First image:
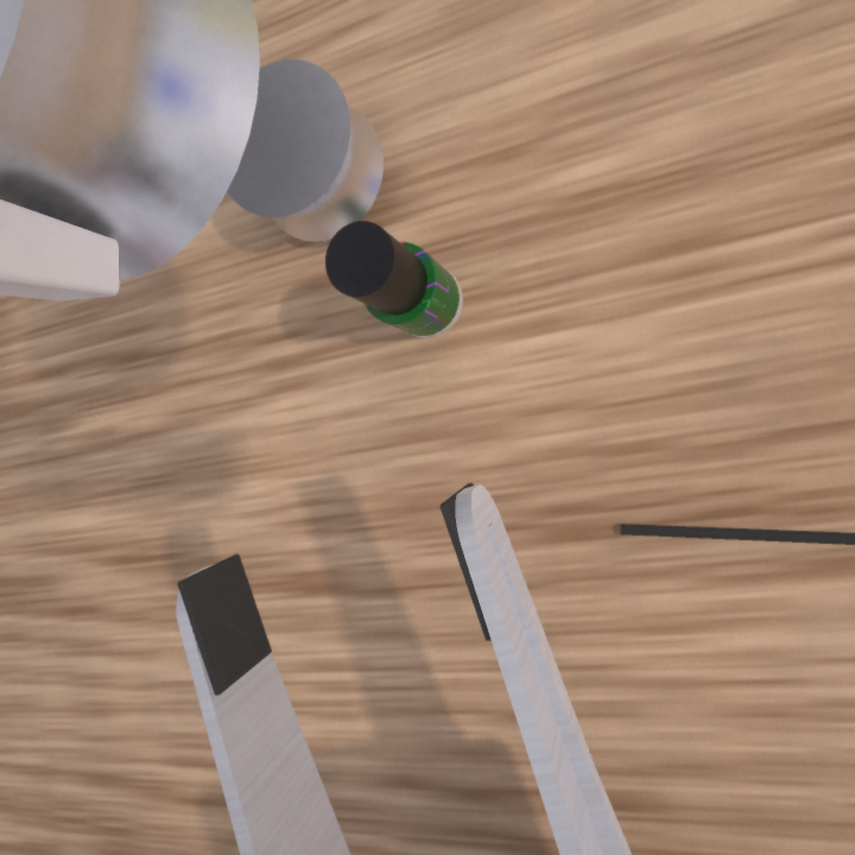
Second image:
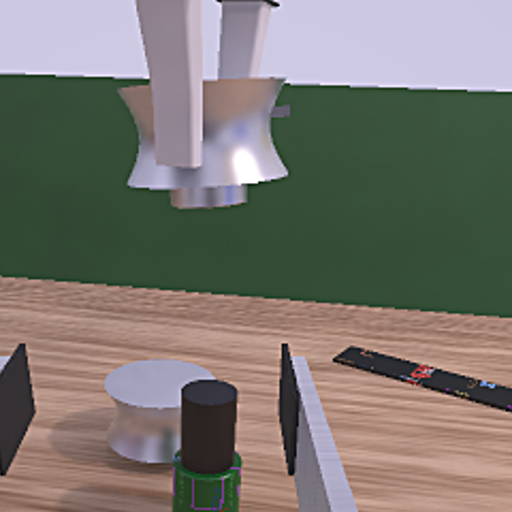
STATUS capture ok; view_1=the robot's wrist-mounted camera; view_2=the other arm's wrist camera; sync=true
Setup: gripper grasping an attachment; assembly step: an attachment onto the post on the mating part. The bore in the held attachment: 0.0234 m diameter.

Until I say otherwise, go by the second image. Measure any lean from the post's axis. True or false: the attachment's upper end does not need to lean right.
false
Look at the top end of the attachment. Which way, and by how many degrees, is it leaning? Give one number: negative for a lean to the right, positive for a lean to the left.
+6°
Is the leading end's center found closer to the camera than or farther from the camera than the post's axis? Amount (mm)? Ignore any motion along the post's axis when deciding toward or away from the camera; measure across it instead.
4.8 mm farther
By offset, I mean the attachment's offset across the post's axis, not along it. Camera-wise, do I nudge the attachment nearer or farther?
nearer
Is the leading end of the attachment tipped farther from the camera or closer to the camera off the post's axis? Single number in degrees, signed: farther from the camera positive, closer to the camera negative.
-2
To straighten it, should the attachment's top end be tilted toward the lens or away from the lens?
Toward the lens, 2 degrees.
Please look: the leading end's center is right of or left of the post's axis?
left
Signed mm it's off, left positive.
2.2 mm
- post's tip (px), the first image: (359, 259)
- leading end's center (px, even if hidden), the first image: (163, 128)
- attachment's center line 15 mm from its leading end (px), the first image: (77, 80)
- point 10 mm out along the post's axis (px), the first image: (343, 249)
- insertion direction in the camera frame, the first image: [0.31, -0.02, 0.95]
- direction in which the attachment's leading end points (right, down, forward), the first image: [0.40, -0.02, 0.91]
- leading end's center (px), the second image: (209, 202)
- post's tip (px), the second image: (209, 391)
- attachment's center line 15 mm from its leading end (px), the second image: (206, 156)
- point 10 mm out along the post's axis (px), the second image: (210, 367)
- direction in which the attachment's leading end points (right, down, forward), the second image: [0.06, 0.93, 0.36]
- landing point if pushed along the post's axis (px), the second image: (203, 385)
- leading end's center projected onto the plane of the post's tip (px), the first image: (347, 246)
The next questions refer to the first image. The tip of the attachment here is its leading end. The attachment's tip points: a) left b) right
b
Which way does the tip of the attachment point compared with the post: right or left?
Right
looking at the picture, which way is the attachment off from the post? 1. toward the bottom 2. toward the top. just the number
2
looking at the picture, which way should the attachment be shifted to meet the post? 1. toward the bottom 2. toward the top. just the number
1
